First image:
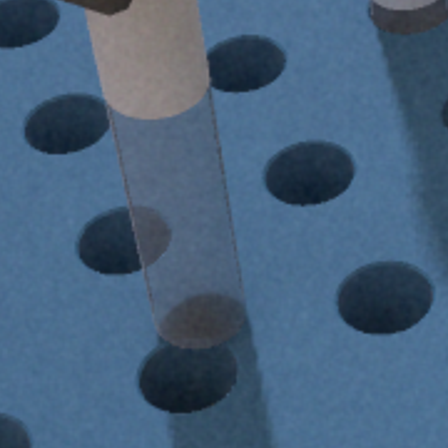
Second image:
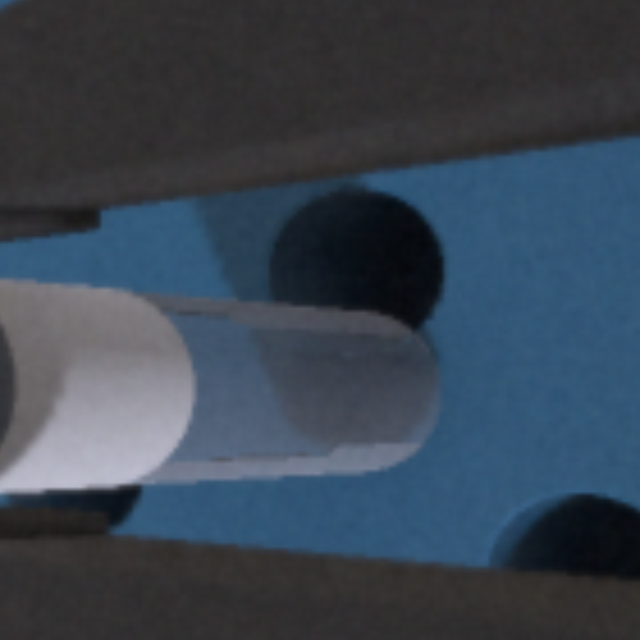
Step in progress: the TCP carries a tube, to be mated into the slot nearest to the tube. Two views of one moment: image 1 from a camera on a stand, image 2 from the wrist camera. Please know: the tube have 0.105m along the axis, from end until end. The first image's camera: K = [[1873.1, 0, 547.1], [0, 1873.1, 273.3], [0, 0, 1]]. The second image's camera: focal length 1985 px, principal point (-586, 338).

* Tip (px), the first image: (201, 317)
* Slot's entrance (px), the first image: (188, 373)
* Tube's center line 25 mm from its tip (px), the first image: (180, 212)
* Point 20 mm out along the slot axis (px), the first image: (164, 288)
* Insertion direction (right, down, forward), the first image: [0.05, 0.69, 0.72]
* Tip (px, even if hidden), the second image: (360, 391)
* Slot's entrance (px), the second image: (352, 271)
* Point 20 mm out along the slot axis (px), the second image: (277, 263)
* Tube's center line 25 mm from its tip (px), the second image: (248, 389)
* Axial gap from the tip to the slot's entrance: 1 mm
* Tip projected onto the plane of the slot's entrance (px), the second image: (362, 391)
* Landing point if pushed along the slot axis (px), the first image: (201, 319)

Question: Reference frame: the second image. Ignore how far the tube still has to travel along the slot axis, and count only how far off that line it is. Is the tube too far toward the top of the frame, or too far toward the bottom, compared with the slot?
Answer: Too far toward the bottom

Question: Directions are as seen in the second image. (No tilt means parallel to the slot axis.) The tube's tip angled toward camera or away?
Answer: toward

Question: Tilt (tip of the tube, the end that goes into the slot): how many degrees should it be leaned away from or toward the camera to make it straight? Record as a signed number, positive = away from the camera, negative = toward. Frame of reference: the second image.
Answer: 4°

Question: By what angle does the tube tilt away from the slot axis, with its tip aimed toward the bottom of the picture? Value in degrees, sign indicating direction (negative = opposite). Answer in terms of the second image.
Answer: 1

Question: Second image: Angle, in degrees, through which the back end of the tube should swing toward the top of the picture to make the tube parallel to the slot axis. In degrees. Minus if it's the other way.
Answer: -1

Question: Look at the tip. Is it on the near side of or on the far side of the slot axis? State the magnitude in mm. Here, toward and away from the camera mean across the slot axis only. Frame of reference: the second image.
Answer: 1 mm to the near side

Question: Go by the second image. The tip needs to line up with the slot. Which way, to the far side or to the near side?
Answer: Far side

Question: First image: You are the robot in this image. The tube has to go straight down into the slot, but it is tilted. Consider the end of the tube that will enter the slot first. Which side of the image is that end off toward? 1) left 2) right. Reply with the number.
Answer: 1

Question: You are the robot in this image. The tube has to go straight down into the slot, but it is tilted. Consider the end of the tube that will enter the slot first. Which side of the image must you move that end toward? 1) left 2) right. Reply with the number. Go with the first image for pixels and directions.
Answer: 2

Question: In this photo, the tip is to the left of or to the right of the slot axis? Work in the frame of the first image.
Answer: Right

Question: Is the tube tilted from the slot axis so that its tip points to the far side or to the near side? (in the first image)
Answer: Far side

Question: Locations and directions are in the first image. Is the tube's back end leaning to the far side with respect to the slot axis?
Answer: No
